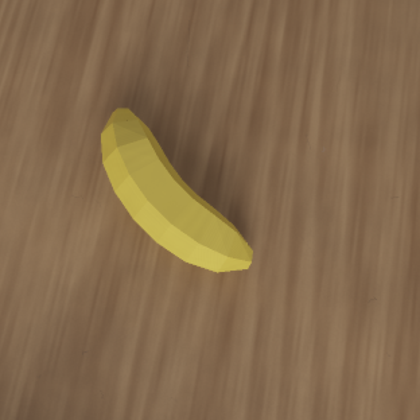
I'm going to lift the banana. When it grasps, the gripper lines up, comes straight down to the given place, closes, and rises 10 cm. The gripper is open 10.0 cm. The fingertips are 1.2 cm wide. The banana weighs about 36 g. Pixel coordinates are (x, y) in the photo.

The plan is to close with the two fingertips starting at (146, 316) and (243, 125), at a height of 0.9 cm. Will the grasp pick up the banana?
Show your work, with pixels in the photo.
Way in: clear.
The fingers overlap it by 1.6 cm from their tips.
Width at the pads: 2.8 cm
Once gripped, the pads press on it head-on.
Weight: about 36 g
Center of mass: (164, 195), 2.1 cm horizontally from the middle of where it's gripped
The pads can hold that.
Answer: Yes
